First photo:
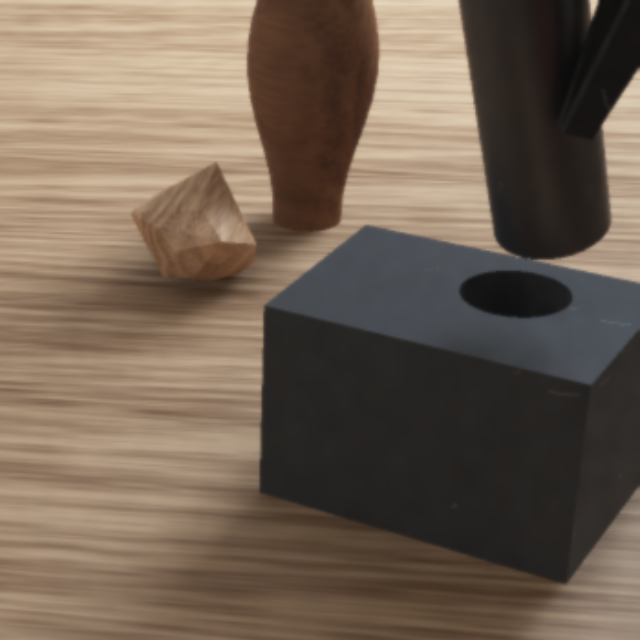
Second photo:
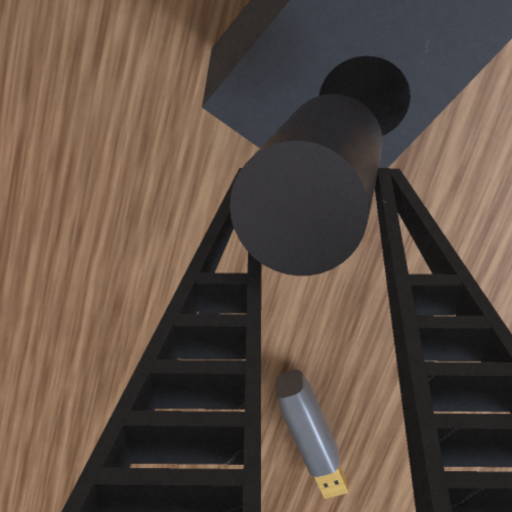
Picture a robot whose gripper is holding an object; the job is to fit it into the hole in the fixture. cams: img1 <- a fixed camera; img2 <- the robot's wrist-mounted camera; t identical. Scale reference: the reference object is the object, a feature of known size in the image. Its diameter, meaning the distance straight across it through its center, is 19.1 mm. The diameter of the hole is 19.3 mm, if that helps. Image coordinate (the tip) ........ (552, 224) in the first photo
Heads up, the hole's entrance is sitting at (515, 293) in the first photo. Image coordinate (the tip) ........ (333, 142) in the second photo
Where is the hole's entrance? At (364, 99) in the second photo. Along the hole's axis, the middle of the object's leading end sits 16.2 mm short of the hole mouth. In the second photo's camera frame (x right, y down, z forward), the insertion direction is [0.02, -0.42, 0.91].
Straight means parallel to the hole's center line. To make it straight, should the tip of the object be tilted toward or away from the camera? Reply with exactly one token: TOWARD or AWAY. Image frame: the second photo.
TOWARD
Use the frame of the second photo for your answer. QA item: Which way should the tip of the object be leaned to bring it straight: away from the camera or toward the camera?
The tip should be leaned 17° toward the camera.
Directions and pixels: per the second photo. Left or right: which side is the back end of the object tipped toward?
Left
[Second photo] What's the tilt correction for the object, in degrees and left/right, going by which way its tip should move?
6° left
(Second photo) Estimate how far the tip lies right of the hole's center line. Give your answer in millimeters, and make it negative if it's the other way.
-8.1
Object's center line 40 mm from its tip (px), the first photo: (525, 15)
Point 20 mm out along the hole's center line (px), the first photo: (526, 186)
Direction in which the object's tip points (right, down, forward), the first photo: [0.27, 0.72, 0.64]
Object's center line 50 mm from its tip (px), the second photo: (299, 207)
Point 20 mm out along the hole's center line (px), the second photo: (376, 139)
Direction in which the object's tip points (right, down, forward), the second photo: [0.19, -0.17, 0.97]
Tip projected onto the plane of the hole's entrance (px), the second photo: (327, 109)
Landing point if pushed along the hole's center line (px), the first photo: (542, 311)
